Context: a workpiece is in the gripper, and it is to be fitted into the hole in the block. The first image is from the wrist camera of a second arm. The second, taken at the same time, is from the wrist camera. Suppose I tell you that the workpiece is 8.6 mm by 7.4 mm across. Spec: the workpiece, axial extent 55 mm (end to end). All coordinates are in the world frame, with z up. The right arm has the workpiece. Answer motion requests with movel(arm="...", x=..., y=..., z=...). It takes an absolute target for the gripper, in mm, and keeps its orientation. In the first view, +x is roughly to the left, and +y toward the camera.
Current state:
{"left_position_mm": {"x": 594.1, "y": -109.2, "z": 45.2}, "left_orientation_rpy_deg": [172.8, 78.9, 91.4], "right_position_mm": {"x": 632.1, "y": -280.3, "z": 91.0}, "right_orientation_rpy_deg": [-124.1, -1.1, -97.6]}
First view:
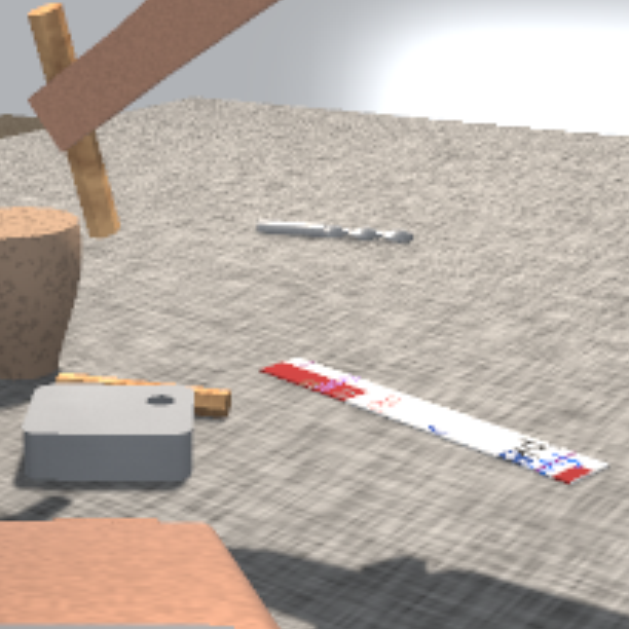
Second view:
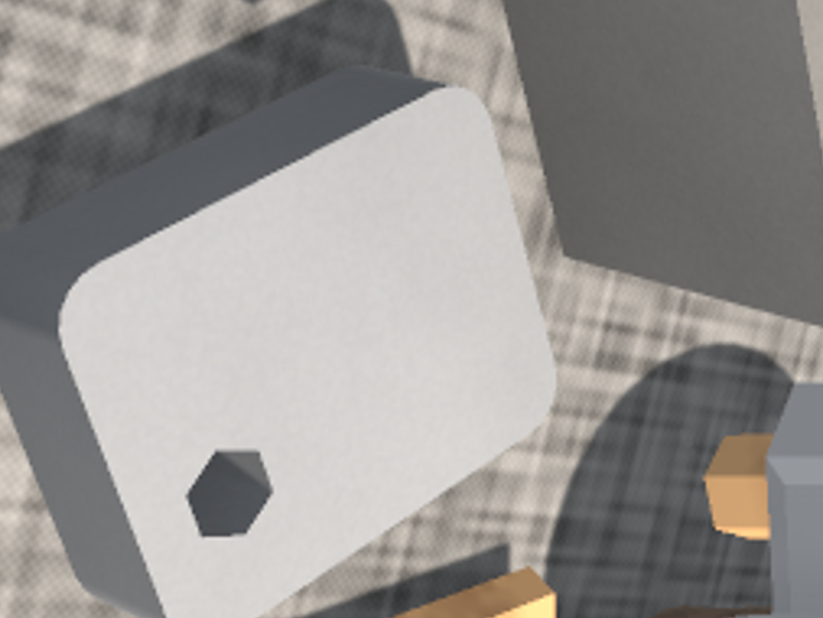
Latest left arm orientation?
[172.8, 78.9, 91.4]

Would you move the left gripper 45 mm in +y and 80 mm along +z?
movel(arm="left", x=594.1, y=-64.2, z=125.2)
